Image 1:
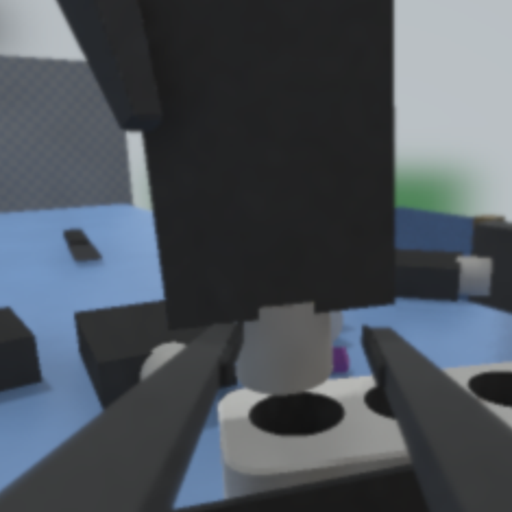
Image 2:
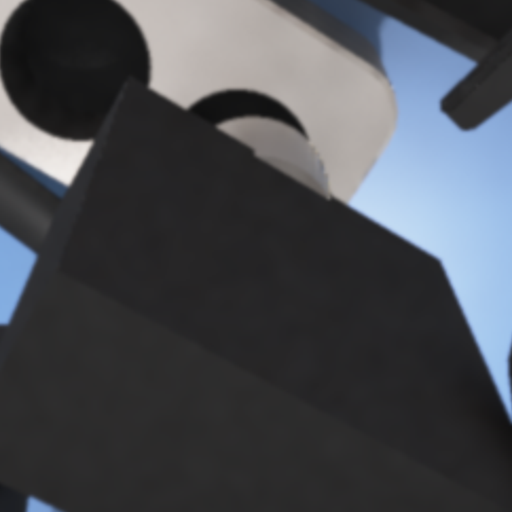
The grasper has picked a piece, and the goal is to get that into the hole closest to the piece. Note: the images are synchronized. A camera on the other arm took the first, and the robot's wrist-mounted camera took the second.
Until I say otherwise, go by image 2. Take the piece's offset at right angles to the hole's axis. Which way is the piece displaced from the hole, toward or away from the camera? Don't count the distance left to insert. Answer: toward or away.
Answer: away

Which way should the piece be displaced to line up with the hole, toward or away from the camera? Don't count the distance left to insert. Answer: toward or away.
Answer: toward

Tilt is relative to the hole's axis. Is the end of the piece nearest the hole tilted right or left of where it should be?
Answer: left

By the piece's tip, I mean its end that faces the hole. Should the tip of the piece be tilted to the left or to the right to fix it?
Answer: The tip should be tilted to the right.

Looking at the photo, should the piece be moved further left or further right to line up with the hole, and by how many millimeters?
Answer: Further left, 2.9 mm

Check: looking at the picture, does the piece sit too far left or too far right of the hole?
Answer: Too far right
